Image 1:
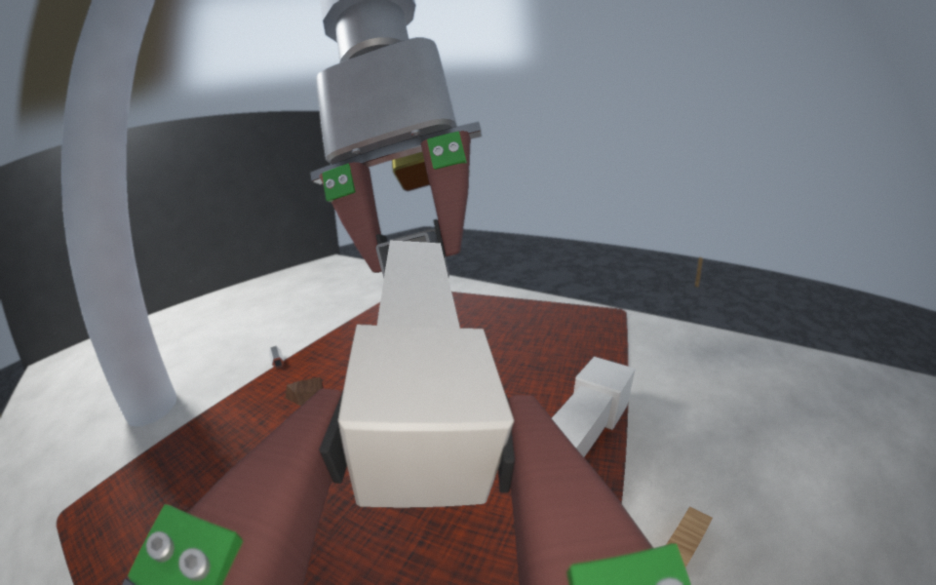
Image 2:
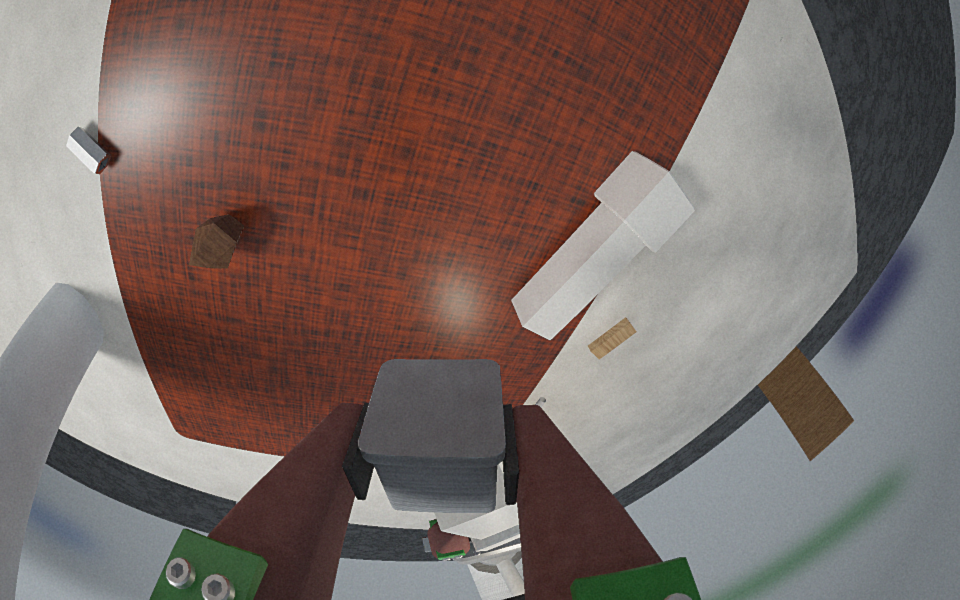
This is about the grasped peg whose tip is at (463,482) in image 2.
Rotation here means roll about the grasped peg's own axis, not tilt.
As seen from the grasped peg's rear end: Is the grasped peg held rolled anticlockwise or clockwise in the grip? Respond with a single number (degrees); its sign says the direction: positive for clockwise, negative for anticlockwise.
7

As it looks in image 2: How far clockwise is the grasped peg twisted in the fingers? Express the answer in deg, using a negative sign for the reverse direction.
-7

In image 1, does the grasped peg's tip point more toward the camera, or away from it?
Away
